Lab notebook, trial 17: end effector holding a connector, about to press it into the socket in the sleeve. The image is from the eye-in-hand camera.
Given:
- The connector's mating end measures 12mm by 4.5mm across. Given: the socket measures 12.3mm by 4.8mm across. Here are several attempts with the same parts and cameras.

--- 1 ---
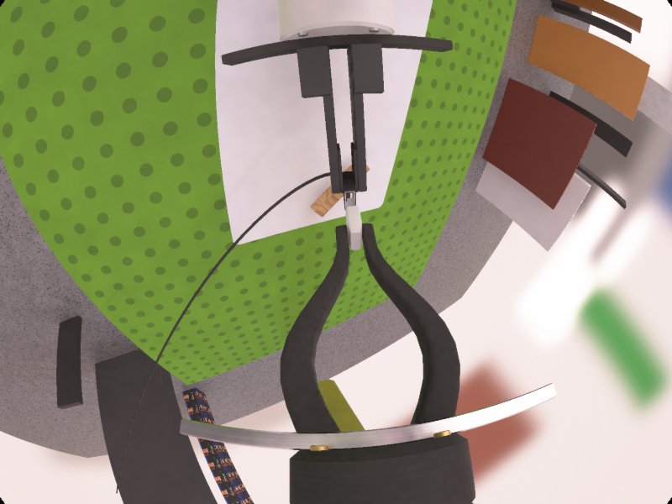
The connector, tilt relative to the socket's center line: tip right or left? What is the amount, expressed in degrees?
0°
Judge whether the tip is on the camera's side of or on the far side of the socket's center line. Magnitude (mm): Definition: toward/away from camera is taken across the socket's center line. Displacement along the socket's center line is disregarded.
0.0 mm
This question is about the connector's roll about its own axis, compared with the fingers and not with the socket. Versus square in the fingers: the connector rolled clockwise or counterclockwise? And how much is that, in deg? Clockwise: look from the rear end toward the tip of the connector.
0°
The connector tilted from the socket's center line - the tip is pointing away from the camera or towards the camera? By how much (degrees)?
0°
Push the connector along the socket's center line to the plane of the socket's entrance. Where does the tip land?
(350, 200)

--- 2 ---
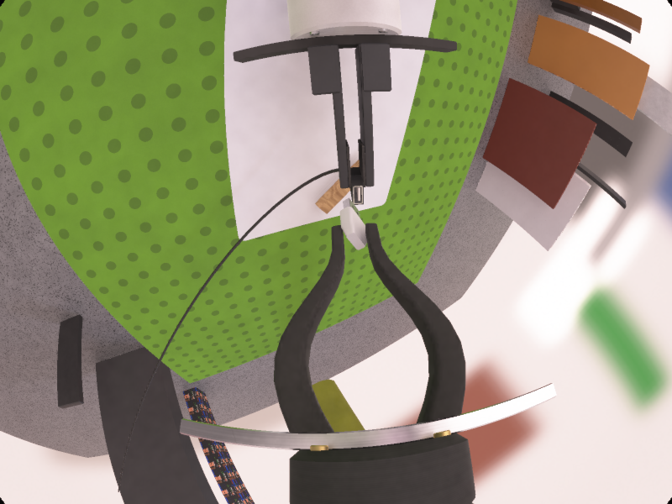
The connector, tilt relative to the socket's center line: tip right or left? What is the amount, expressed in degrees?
0°
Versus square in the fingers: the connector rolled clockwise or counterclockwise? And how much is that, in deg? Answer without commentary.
28° counterclockwise
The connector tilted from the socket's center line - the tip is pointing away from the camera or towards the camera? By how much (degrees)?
0°
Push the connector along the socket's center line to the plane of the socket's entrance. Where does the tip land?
(349, 195)

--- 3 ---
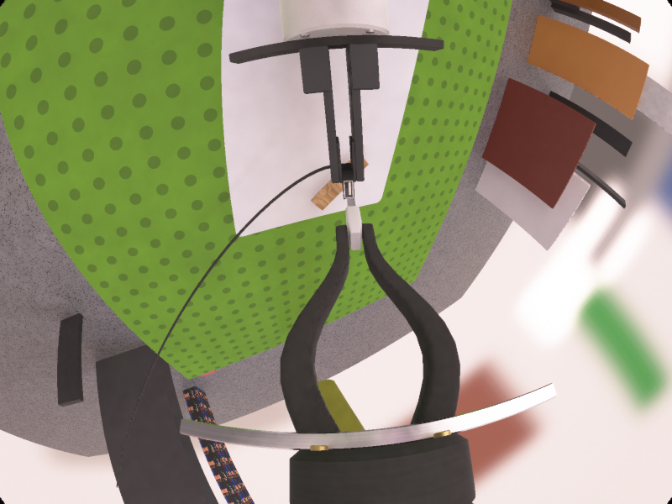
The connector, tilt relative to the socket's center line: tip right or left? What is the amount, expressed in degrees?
0°
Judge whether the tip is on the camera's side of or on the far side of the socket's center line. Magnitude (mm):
0.1 mm to the camera's side
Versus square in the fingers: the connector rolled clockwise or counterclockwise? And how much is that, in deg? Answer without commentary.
0°
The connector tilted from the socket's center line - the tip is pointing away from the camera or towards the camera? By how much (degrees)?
0°
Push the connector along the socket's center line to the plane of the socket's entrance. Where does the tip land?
(348, 189)
